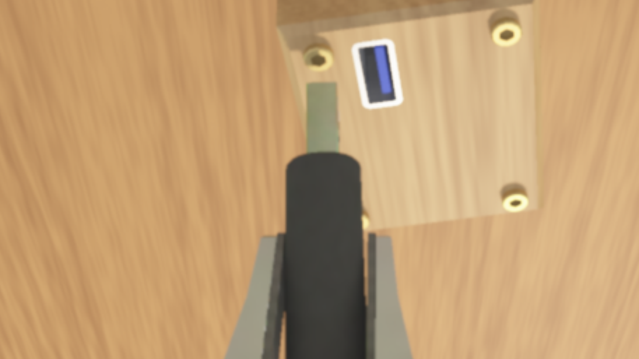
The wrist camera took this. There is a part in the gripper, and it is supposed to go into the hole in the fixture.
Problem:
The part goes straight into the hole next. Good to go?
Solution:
No. Swing the part's back end 18 degrees nearer to the camera, pivoting on its tip. Roll it 7 degrees anticlockwise, as seen from its back end. Shift the part 8 mm to the right and 2 mm further from the camera. Then slide it straight in.

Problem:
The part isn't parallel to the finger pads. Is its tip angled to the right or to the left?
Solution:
Left
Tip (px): (323, 101)
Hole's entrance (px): (377, 74)
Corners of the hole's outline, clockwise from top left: (356, 47), (387, 42), (397, 100), (368, 104)
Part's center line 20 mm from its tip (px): (325, 227)
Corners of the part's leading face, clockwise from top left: (305, 81), (337, 80), (339, 119), (309, 120)
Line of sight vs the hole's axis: 42 degrees

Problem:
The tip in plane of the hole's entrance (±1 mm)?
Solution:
No
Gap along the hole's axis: 8 mm
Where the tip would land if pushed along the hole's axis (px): (322, 65)
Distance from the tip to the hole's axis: 9 mm
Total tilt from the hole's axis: 18 degrees
